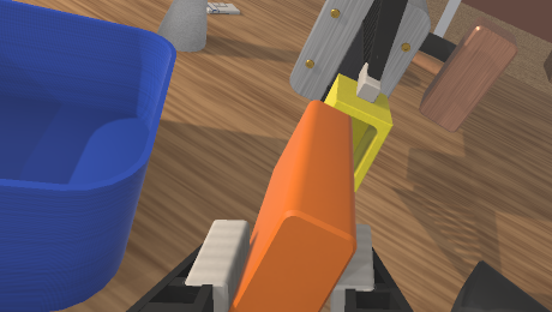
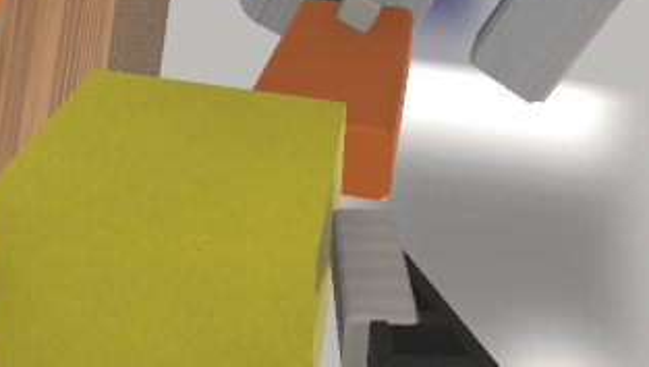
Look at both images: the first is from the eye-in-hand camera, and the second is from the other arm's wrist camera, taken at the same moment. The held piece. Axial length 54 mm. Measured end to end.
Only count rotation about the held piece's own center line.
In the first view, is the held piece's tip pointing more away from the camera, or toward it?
Away

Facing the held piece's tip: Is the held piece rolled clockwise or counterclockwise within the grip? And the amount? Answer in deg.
Counterclockwise, 26°

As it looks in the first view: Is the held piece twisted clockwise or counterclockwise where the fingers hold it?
Clockwise
